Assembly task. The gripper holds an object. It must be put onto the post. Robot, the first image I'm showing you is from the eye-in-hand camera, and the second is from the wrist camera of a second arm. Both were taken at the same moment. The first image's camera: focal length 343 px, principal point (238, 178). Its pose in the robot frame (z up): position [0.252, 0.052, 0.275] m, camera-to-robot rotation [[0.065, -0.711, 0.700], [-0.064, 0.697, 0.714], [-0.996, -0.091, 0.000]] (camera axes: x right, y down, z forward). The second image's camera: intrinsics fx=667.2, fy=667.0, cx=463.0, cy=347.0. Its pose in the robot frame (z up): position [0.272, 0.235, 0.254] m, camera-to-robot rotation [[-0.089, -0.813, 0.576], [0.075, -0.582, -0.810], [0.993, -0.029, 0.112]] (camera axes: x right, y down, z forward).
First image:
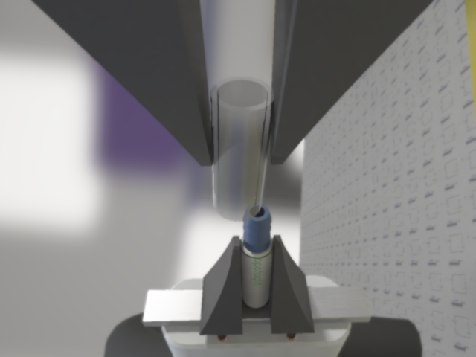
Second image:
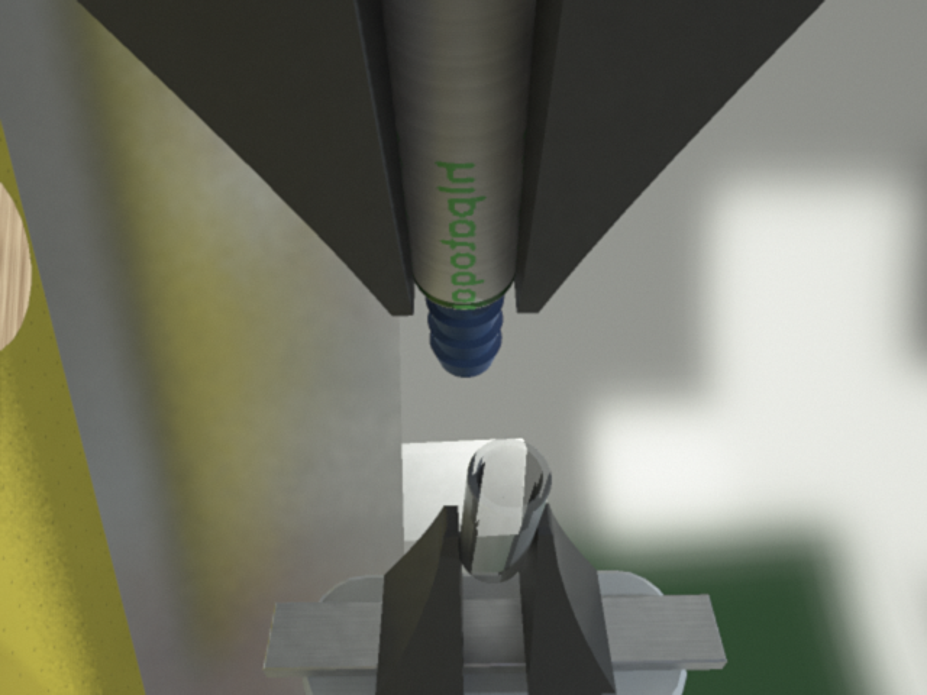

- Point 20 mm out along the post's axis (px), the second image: (467, 417)
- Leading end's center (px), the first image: (237, 202)
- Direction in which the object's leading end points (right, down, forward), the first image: [-0.03, 0.70, 0.71]
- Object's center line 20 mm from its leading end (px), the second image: (499, 519)
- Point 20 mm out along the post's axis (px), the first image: (258, 172)
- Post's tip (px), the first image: (257, 211)
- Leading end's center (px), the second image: (509, 475)
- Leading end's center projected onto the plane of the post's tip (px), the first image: (238, 239)
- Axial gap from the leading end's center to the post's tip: 19 mm

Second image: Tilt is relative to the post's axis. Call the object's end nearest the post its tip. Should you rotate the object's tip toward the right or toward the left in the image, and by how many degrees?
Toward the left, 3°

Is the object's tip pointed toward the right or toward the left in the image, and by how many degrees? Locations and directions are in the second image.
Toward the right, 3°
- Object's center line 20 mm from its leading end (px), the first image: (239, 152)
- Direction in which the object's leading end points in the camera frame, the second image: [0.04, -0.58, -0.82]
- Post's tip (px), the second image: (466, 354)
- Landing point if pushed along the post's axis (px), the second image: (515, 420)
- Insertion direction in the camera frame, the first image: [0.03, 0.70, 0.71]

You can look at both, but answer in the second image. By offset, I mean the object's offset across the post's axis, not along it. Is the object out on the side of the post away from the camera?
No

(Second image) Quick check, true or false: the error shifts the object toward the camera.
True
